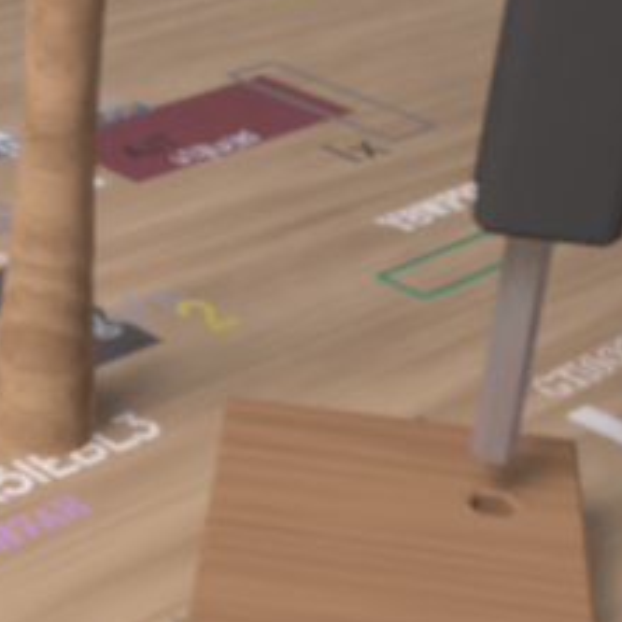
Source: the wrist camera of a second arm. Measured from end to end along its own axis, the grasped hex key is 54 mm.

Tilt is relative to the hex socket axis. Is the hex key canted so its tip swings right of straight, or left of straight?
Right

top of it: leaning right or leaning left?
left

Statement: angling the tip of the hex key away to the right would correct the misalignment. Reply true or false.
false

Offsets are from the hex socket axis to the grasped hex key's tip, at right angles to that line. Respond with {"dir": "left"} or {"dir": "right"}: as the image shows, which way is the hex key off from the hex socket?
{"dir": "left"}

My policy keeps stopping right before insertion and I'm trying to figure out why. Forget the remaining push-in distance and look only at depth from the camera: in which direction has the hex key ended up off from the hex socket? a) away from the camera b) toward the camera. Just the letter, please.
a
